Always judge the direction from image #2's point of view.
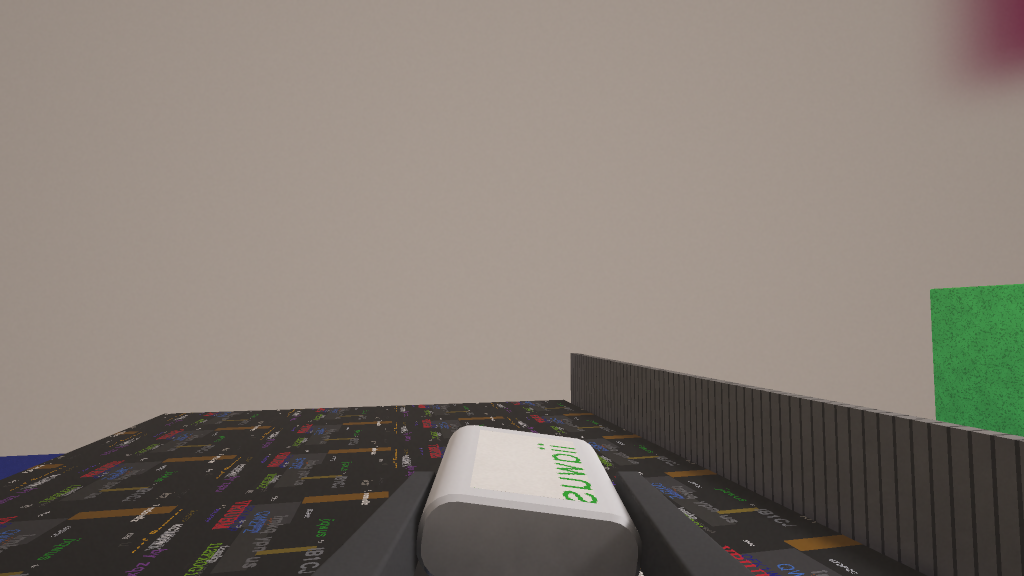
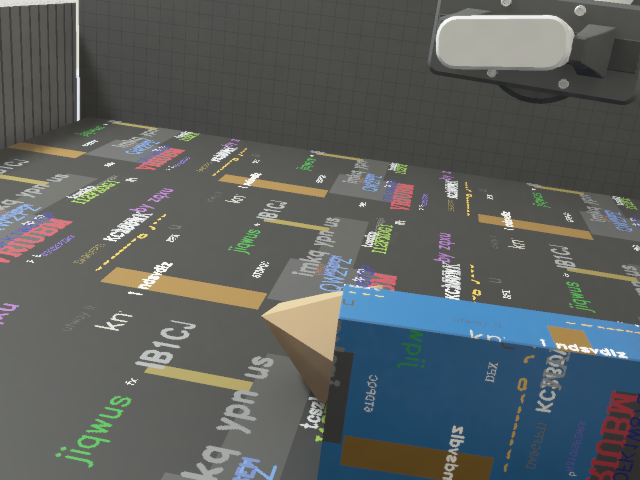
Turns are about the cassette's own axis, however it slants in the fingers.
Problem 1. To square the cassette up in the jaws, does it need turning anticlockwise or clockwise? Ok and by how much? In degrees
Clockwise, 8°
